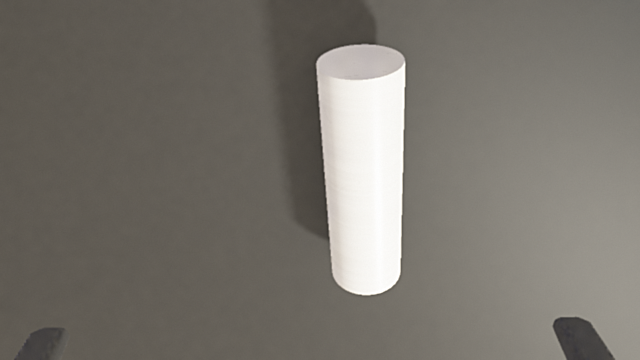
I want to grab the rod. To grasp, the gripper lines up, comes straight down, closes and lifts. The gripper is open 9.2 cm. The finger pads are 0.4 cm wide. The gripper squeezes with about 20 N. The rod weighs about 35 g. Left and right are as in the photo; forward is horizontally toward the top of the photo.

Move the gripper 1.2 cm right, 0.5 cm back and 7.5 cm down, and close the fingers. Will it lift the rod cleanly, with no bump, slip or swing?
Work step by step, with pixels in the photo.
Open fingertips: (199, 144) and (496, 140)
Their height above the table: 1.2 cm
Way in: clear.
The fingers overlap it by 1.2 cm from their tips.
Width at the pads: 2.4 cm
Once gripped, the pads press on it about 5° from head-on.
Weight: about 35 g
Center of mass: (363, 179), 1.4 cm horizontally from the middle of where it's gripped
The pads can hold that.
Answer: Yes

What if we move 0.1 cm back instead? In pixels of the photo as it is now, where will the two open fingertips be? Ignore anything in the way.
(70, 337) and (551, 327)

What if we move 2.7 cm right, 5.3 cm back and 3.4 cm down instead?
(250, 354) and (557, 347)

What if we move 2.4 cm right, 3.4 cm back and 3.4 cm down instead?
(232, 313) and (561, 306)

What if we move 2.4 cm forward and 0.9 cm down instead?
(50, 201) and (567, 192)

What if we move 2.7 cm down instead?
(110, 238) and (509, 231)
